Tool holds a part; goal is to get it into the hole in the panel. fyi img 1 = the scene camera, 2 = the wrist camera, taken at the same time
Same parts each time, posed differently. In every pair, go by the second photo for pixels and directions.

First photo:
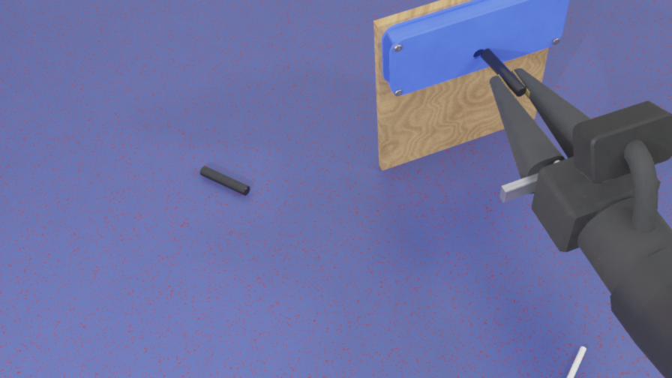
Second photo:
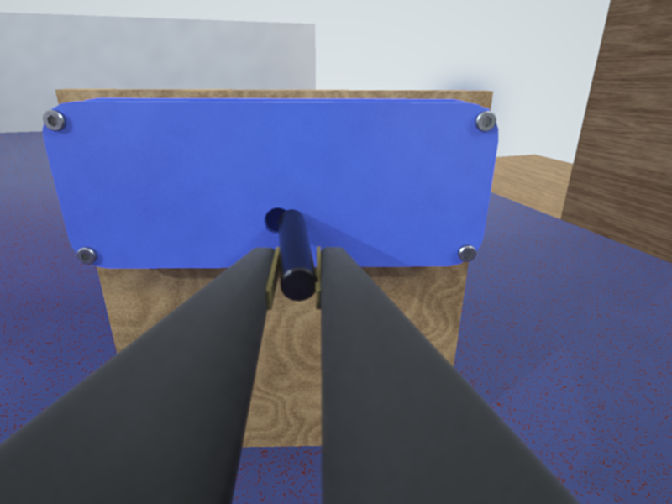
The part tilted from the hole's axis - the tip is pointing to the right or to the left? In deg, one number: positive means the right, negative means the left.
-5
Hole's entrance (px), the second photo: (278, 221)

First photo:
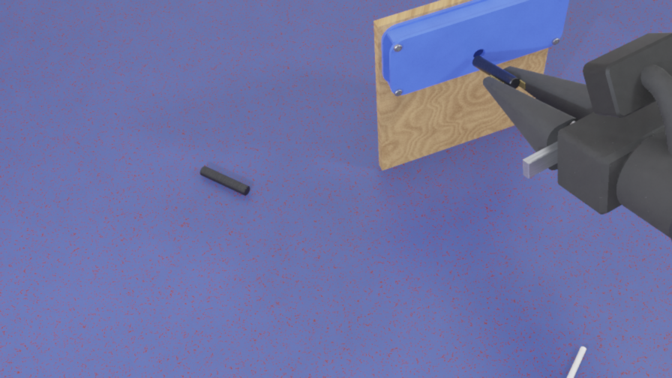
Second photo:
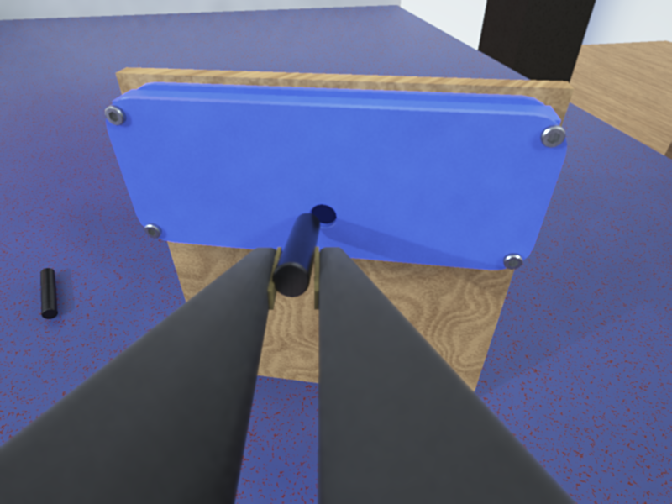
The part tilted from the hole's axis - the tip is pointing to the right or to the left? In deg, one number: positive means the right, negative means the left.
-1
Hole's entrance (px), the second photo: (323, 216)

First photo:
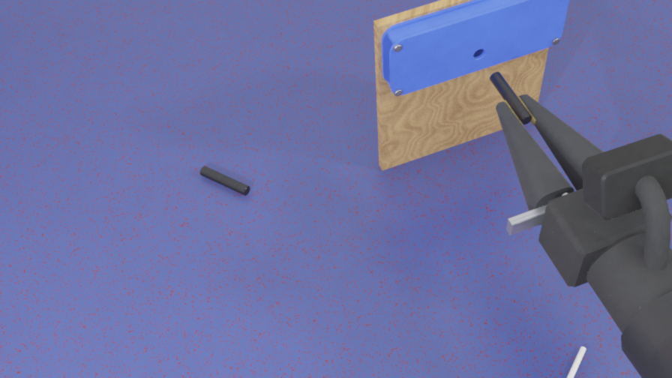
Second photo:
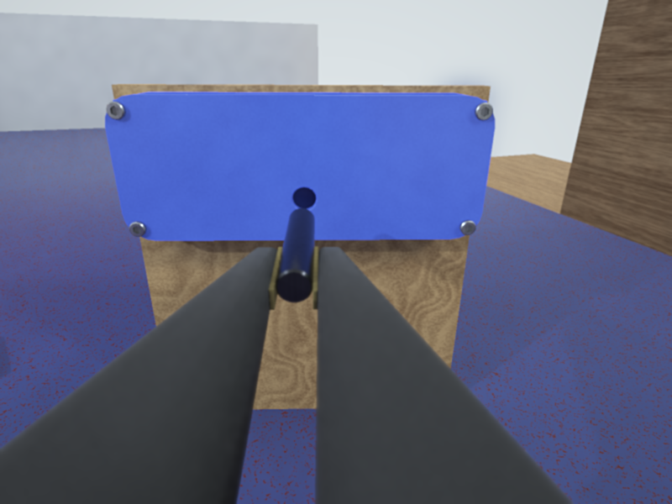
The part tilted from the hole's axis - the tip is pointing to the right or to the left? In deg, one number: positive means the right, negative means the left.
0
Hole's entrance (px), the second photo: (304, 199)
